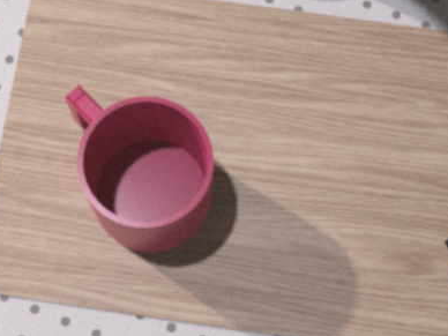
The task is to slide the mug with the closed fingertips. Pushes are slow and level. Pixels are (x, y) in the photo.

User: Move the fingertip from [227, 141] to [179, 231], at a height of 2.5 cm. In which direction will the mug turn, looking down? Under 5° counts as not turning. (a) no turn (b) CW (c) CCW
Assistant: b
